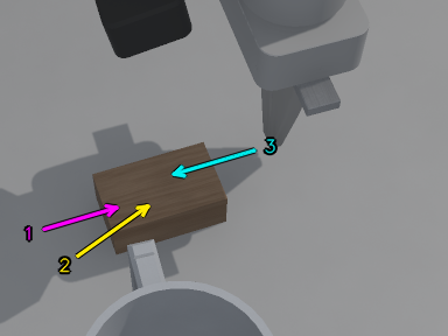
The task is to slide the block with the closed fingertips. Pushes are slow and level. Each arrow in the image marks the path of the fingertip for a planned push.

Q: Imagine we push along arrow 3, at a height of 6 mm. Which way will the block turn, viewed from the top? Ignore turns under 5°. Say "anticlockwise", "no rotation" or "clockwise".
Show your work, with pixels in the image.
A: The push goes from (254, 150) to (174, 174).
In the image, it goes mostly left.
The center of mass is at (160, 198). Projected to the push's height, it's at (160, 203).
The push's line passes above the center of mass.
Pushing left, above the center of mass, turns it counterclockwise.
Answer: anticlockwise
